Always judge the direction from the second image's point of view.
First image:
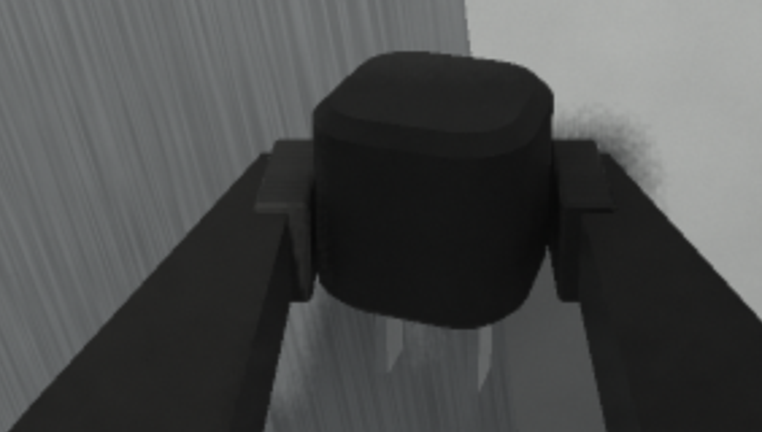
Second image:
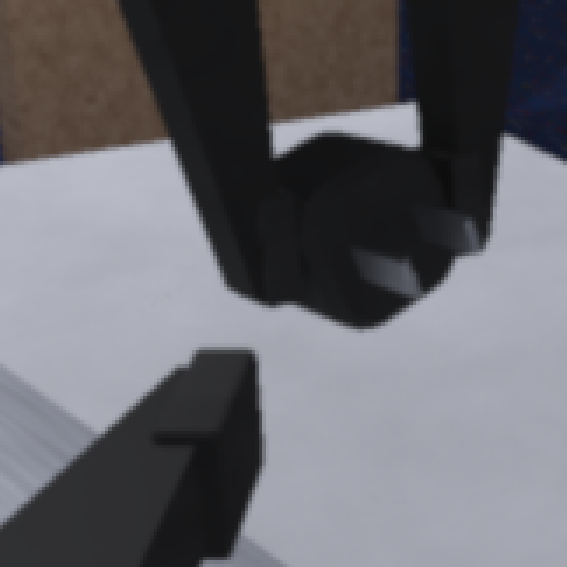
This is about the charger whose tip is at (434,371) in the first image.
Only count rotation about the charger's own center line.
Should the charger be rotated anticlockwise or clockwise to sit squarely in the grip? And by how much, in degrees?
clockwise, 18 degrees
